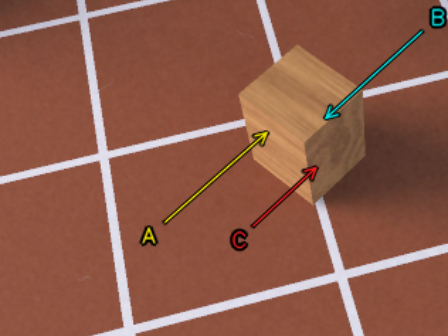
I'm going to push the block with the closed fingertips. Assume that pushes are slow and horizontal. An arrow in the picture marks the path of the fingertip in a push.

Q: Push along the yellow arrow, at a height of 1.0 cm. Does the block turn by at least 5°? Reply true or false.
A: true
